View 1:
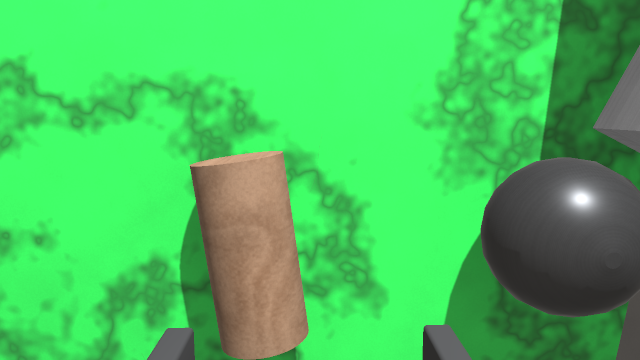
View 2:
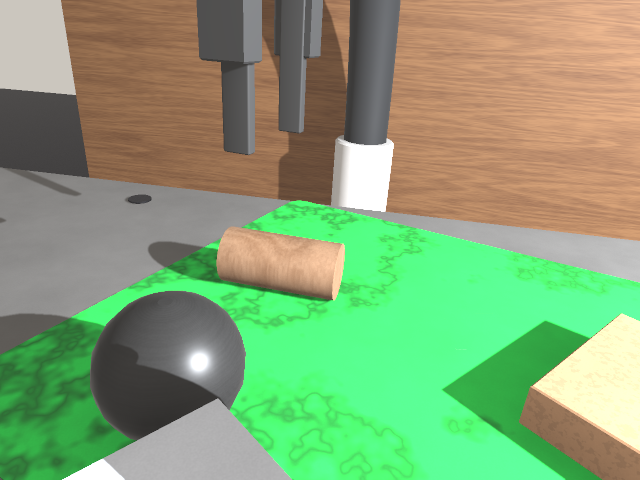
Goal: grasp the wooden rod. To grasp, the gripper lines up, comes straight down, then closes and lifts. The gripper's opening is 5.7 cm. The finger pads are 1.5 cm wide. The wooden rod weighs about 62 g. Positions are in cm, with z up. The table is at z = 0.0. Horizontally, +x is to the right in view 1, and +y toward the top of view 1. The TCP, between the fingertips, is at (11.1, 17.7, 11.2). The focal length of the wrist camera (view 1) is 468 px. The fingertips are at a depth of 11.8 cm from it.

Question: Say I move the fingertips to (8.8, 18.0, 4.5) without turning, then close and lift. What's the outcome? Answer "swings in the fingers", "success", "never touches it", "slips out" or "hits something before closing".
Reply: never touches it

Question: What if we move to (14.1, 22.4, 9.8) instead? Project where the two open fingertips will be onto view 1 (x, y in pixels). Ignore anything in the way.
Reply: (316, 161) and (527, 160)

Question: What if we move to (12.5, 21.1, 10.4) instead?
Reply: (252, 212) and (471, 211)

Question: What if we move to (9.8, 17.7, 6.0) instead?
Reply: (193, 279) and (351, 278)

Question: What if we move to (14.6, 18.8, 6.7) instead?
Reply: (327, 256) and (491, 255)

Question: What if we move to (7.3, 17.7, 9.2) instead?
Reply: (80, 320) and (276, 318)
